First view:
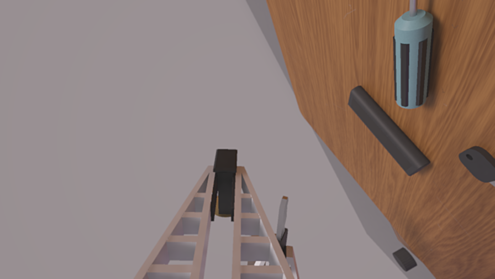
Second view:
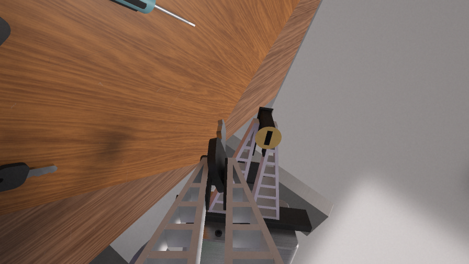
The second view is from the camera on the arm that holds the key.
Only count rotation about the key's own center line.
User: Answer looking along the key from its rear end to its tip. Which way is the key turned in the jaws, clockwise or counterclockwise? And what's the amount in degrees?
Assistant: Counterclockwise, 15.5°
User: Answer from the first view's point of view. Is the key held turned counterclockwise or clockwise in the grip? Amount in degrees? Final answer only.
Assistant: Clockwise, 15.5°
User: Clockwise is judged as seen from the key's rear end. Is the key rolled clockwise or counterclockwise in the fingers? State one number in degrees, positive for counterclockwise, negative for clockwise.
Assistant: 15.5
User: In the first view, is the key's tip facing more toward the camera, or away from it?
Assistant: Toward
